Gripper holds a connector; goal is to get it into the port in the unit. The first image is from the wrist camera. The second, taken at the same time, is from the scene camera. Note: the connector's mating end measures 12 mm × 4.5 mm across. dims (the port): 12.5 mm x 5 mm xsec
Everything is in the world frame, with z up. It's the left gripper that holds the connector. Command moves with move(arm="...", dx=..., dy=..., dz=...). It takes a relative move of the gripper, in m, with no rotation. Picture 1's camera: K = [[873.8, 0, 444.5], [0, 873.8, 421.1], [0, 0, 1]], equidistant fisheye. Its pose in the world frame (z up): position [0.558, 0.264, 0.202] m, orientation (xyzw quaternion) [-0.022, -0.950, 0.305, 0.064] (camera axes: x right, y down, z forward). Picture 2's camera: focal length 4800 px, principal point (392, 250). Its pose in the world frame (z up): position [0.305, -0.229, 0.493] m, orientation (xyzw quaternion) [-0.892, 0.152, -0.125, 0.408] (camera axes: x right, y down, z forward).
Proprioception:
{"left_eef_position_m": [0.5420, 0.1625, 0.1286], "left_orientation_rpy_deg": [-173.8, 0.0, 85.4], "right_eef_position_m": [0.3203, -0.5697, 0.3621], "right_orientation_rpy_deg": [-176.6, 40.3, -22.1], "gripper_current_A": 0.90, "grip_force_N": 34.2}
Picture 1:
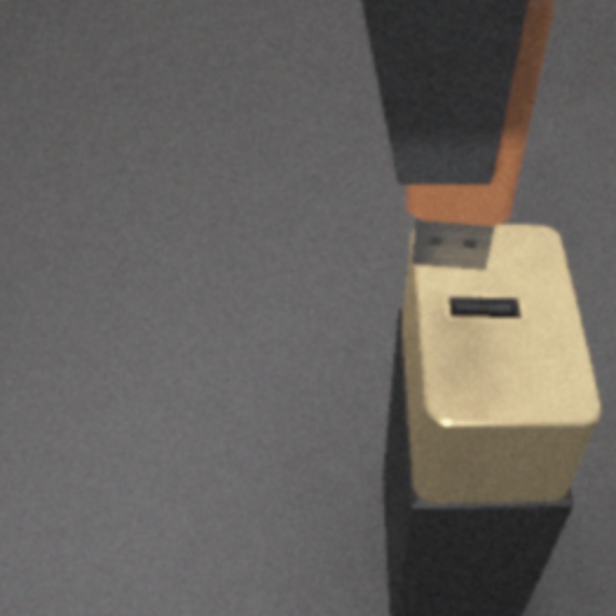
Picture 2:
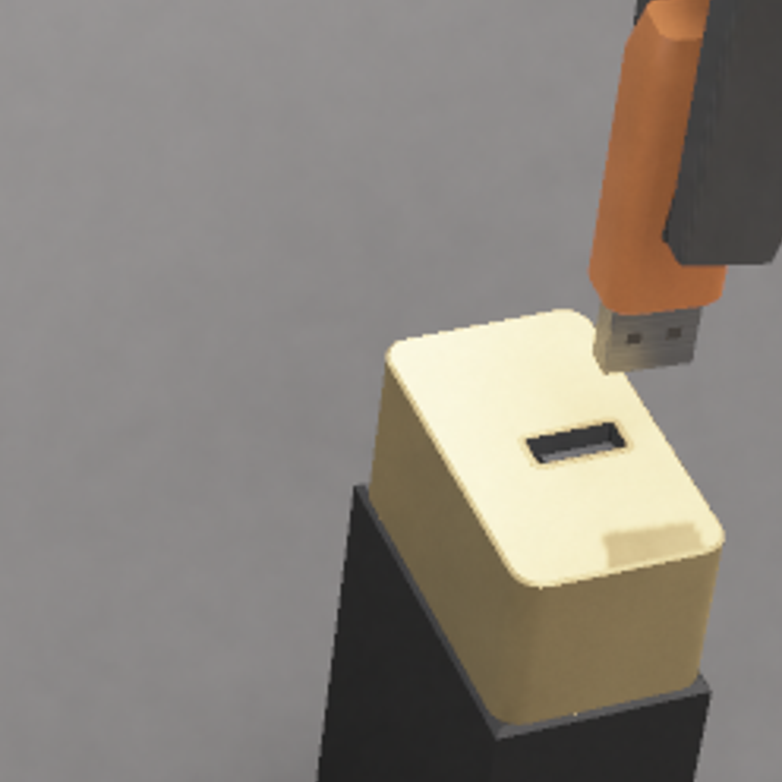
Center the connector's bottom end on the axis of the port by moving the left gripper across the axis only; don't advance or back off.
move(arm="left", dx=-0.0077, dy=-0.0005, dz=0.0000)
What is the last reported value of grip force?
34.2 N
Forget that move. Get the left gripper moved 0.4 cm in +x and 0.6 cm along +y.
move(arm="left", dx=0.0040, dy=0.0060, dz=0.0000)
